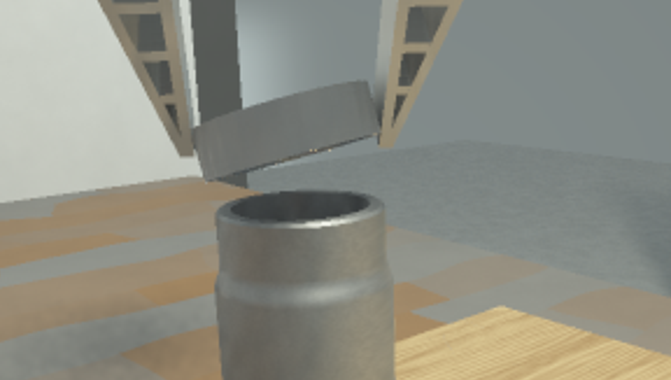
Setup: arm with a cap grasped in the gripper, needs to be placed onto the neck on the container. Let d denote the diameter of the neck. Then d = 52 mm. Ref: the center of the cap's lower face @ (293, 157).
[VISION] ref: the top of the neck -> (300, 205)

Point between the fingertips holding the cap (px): (286, 134)
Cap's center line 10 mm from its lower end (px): (285, 127)
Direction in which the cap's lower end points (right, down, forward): [0.27, 0.96, 0.12]
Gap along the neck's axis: 12 mm
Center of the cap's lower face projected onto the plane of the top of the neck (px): (295, 195)

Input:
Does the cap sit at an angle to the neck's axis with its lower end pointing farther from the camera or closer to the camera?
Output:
Closer

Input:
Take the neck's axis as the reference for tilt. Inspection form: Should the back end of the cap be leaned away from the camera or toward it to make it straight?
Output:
The back end should be leaned 10° toward the camera.

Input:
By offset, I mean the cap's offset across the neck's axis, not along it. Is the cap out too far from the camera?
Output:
Yes

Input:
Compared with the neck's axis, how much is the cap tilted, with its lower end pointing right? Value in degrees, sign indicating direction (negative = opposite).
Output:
13

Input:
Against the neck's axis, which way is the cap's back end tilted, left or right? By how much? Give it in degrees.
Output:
13° left
